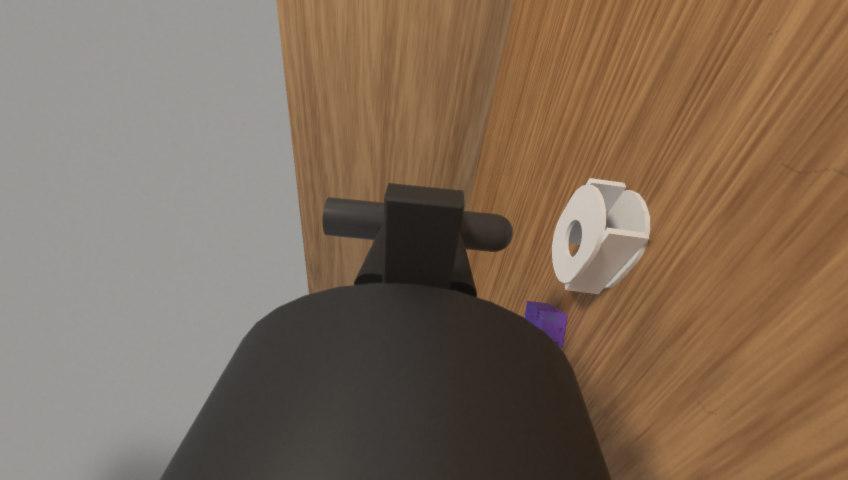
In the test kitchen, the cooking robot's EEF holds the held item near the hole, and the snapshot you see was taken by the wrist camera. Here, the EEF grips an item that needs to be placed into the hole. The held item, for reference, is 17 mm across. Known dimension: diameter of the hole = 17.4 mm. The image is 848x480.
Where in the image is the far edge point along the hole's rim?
(564, 237)
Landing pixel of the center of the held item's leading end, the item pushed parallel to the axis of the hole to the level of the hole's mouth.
(575, 243)
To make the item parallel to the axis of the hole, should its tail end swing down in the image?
No
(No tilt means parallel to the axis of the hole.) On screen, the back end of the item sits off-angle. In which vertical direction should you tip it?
Up
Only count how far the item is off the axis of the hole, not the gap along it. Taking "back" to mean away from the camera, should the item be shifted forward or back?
back
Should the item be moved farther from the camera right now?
Yes
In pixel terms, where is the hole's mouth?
(572, 238)
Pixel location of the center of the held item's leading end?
(512, 234)
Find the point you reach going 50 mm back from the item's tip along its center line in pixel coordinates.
(400, 223)
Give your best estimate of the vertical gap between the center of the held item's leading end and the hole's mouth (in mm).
29 mm
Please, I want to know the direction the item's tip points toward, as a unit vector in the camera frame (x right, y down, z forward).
[1.00, 0.10, 0.01]
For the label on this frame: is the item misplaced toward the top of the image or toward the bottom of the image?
Bottom
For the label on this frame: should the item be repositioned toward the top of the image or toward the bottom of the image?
Top
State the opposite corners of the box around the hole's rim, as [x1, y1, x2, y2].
[564, 219, 582, 257]
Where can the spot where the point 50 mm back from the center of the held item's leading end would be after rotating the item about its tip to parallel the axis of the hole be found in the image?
(400, 219)
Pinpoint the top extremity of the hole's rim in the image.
(575, 219)
